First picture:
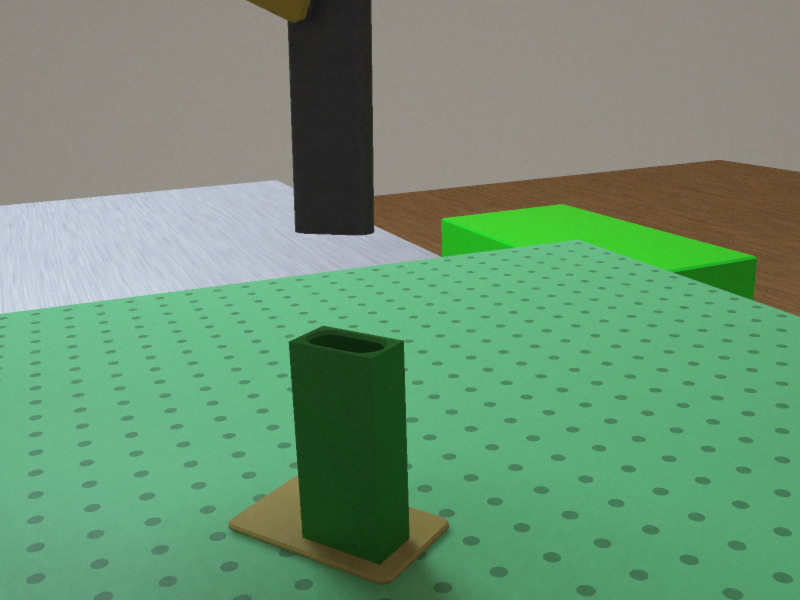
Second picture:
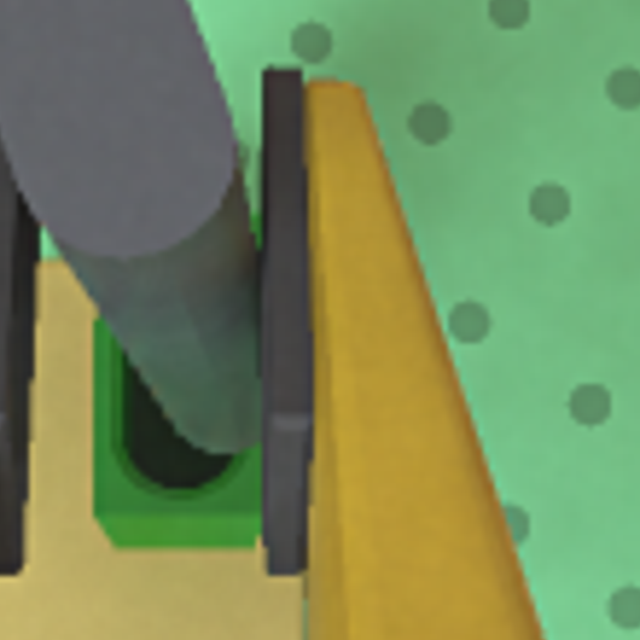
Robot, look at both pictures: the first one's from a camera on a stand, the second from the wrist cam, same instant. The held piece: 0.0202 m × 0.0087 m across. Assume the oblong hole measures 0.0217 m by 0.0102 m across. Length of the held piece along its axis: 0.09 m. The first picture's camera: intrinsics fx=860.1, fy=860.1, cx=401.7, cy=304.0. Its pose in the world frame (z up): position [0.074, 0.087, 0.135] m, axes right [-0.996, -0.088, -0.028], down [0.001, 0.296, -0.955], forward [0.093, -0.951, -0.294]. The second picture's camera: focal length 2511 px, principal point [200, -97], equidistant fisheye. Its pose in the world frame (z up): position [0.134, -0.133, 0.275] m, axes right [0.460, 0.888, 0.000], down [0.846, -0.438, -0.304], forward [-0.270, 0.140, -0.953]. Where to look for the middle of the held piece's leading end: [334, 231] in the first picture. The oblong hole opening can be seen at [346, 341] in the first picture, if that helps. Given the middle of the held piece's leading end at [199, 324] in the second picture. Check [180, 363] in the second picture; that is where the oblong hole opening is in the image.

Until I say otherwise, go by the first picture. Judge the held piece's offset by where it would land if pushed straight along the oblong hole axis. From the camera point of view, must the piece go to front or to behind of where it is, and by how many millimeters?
To behind, 1 mm
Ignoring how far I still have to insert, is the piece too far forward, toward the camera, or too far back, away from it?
It's too far forward.
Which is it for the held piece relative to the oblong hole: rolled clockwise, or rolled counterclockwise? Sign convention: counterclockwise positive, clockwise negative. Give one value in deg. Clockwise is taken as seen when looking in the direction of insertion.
+20.1
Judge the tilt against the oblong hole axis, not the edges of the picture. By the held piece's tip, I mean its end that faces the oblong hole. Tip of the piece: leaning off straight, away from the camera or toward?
Toward
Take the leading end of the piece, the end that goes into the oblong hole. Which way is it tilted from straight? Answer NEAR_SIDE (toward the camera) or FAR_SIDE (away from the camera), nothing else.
NEAR_SIDE
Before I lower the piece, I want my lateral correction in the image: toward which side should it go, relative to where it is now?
The right.
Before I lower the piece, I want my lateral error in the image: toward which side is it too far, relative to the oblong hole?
The left.
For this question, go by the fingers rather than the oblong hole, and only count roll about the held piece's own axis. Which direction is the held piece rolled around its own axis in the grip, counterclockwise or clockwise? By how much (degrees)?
counterclockwise, 20.1 deg
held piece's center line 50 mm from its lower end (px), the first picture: [329, 21]
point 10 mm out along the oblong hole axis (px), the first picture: [344, 304]
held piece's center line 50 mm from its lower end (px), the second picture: [149, 201]
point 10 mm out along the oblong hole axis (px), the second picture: [179, 348]
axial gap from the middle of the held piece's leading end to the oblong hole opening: 29 mm
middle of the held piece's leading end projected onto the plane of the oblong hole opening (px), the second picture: [199, 371]
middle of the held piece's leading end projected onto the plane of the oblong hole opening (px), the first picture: [340, 342]
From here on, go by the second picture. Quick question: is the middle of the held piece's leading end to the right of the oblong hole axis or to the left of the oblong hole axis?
right
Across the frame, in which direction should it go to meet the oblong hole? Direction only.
left
